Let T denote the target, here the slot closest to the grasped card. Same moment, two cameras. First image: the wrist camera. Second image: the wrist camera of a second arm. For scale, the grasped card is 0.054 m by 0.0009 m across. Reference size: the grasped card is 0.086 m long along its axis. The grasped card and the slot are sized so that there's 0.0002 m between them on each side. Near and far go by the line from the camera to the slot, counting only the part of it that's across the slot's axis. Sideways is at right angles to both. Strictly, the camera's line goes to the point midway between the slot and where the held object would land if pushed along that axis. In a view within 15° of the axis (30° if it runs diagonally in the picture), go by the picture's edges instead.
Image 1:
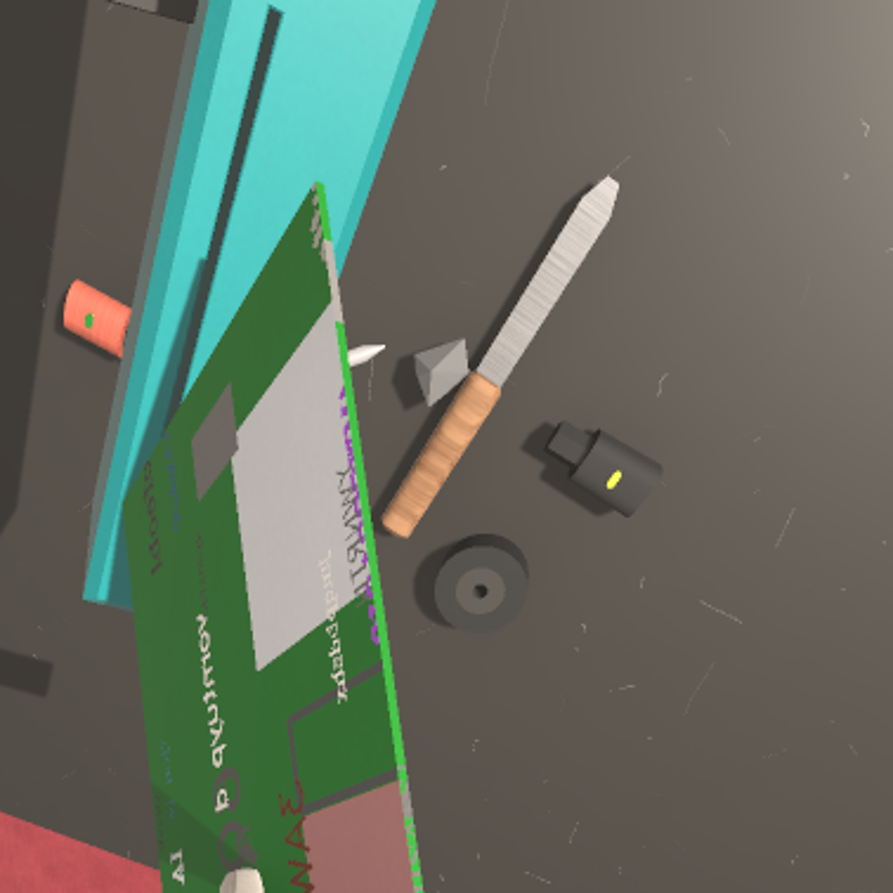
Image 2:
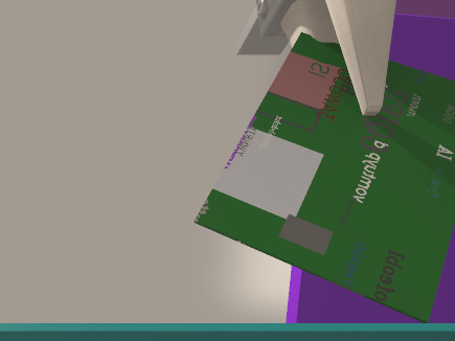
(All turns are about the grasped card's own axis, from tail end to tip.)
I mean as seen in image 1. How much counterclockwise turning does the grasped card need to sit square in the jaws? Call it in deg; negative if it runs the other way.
8.6

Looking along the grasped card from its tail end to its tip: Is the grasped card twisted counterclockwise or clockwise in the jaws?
clockwise

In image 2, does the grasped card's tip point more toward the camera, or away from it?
toward

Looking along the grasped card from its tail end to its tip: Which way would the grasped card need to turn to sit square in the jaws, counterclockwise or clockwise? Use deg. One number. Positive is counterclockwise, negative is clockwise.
8.6
